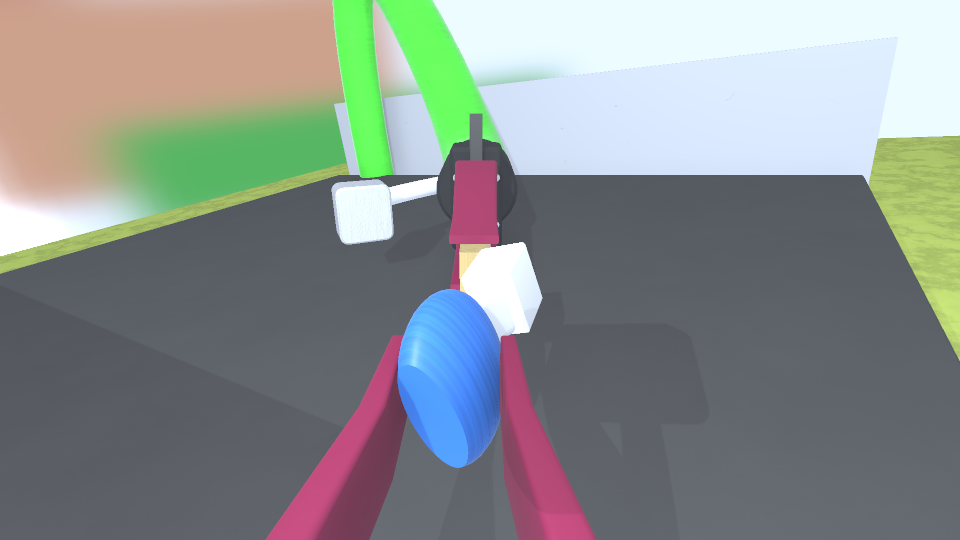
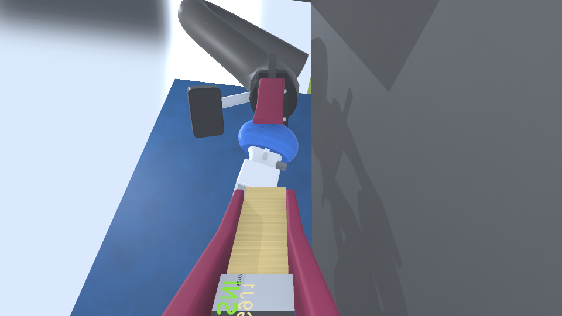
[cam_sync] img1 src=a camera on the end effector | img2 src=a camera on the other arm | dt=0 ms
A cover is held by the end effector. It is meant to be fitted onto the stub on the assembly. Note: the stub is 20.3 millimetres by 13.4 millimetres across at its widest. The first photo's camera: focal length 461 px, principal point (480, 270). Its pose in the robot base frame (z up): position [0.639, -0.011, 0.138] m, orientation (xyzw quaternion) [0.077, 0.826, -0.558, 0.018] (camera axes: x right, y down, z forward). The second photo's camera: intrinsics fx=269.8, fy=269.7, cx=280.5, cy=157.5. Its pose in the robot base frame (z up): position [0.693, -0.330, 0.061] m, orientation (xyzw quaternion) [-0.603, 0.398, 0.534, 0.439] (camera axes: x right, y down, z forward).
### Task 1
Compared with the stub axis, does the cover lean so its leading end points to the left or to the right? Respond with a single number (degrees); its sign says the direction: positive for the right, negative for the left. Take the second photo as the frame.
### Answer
-6
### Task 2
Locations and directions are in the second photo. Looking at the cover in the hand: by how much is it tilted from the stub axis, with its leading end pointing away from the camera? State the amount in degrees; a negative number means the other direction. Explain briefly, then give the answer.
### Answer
Leading end at (252, 196)
50 mm back along its center line: (267, 146)
If it were straight, that would be at (258, 163)
The difference has a component of 19.7 px nearer to the camera
At about 1.16 px/mm, that's 19.7 / 1.16 = 17.0 mm
Its back end leans asin(17.0 / 50) = 20° that way, so its leading end points further from the camera
Answer: 20
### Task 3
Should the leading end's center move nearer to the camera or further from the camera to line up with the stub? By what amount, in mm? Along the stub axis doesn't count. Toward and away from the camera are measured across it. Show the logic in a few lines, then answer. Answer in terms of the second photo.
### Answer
The second photo: leading end at (252, 196), stub at (266, 197)
The first photo: leading end at (511, 274), stub at (474, 274)
Let g be the gap along the axis, d the offset away from the second photo's camera, and s the offset to the right in the second photo
s ≈ -7.9 mm
In the second photo it looks 0.1 mm out along the axis: 0.53 g - 0.85 d - 0.04 s = 0.1
In the first photo it looks 14.2 mm across the axis (right is positive): 0.98 d + 0.19 s = 14.2
Solving: g = 25.3 mm, d = 16.0 mm
Answer: nearer, 16.0 mm
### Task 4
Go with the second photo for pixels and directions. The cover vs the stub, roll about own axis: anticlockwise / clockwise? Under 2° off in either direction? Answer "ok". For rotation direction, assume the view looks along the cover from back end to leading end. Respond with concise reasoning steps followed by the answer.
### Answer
Across its leading end, its midline runs from (233, 190) to (271, 202)
Matched to the stub, that would run from (233, 194) to (272, 198)
So it's rolled about 18° anticlockwise
Answer: anticlockwise
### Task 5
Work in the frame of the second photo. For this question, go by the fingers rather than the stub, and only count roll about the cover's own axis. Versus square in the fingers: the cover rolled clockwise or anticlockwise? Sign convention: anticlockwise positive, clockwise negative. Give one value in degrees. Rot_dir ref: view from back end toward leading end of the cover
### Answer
20
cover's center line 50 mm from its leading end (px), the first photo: (466, 358)
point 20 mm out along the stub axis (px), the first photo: (474, 293)
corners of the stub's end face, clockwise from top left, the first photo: (459, 252), (489, 252), (489, 294), (460, 294)
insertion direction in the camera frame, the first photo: [0.00, -0.38, 0.93]
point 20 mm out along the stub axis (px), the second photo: (268, 179)
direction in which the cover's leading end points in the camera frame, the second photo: [-0.15, 0.67, -0.73]
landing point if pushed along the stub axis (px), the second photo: (248, 220)
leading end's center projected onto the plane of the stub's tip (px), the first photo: (508, 252)
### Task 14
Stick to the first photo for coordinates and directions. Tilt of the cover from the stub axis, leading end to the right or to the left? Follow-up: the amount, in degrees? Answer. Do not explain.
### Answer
right, 19°
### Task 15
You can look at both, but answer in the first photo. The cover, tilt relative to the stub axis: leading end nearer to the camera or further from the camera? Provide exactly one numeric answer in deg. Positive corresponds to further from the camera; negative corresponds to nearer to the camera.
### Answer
-8
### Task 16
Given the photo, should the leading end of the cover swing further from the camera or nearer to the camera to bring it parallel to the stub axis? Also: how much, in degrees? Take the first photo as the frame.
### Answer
further, 8°
